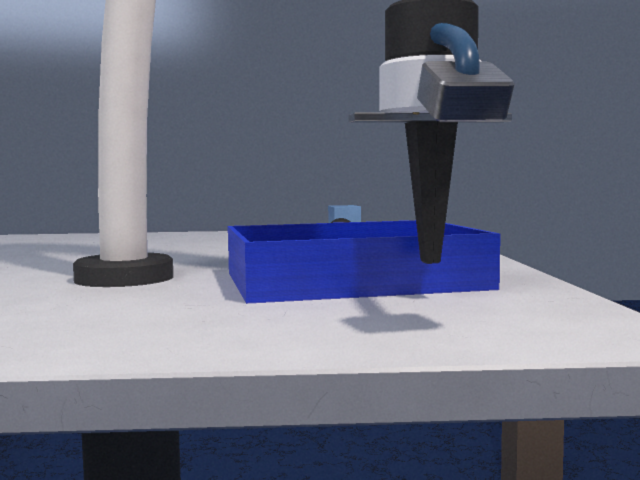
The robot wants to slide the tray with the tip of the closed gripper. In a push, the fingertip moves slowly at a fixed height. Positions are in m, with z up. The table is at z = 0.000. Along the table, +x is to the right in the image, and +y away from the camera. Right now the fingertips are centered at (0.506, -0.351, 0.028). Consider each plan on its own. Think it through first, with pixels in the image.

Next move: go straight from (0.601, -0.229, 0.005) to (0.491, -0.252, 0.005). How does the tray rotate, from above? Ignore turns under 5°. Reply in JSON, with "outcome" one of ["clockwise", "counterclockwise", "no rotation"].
Center of mass: (352, 265)
Path: (511, 268) to (396, 274)
Looking along the push, its line passes 0.002 m left of the center of mass.
That leaves almost no lever to turn it.
Answer: {"outcome": "no rotation"}

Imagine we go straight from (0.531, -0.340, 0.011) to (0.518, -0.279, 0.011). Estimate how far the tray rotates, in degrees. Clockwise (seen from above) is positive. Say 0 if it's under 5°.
Center of mass: (352, 265)
Path: (460, 283) to (431, 271)
Looking along the push, its line passes 0.062 m right of the center of mass.
Pushing on the right turns it counterclockwise.
Answer: -16

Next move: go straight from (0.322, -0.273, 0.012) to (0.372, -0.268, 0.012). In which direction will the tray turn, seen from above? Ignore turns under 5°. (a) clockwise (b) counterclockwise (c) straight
Center of mass: (352, 265)
Path: (206, 272) to (263, 270)
Looking along the push, its line passes 0.001 m right of the center of mass.
That leaves almost no lever to turn it.
Answer: c
